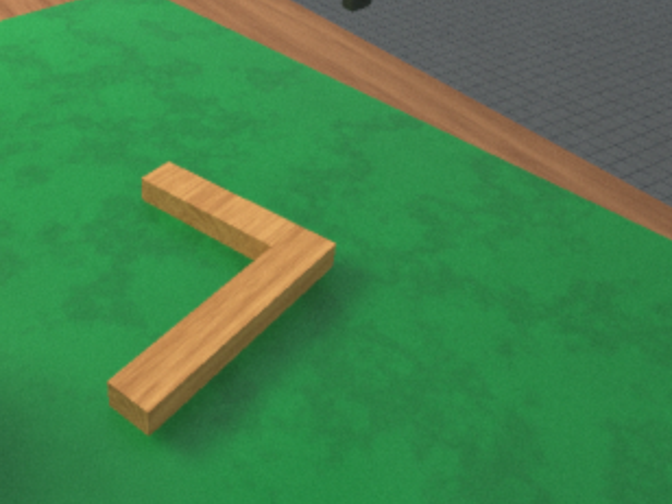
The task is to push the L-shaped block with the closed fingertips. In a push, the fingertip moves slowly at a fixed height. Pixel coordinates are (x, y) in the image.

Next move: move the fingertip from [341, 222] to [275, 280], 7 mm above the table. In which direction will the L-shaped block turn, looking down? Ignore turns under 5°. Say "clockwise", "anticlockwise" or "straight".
clockwise
